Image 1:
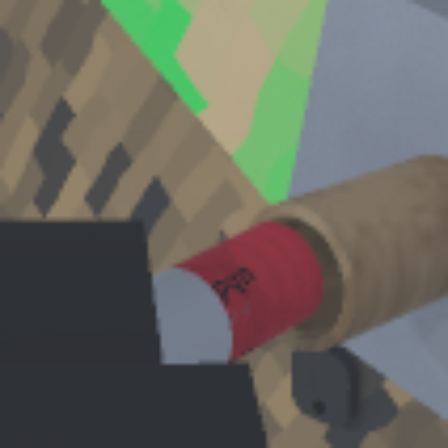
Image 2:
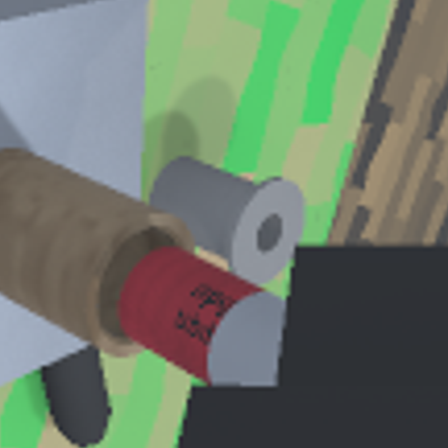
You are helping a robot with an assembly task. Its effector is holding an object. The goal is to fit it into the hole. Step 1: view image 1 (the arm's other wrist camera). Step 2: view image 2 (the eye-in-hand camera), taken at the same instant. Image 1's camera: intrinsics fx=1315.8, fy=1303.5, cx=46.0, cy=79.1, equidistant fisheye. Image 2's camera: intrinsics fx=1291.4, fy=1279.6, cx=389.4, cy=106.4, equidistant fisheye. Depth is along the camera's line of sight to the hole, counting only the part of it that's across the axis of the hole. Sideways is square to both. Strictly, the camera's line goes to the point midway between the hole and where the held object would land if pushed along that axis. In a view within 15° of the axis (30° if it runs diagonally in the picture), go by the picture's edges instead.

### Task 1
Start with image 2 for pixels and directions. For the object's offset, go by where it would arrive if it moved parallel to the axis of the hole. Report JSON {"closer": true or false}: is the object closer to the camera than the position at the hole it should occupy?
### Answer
{"closer": false}
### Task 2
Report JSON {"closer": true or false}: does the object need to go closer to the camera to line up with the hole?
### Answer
{"closer": true}
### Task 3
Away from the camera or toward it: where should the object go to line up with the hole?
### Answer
Toward it
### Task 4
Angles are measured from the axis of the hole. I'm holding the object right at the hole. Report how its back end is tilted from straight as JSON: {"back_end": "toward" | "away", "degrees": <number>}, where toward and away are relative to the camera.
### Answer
{"back_end": "toward", "degrees": 7}
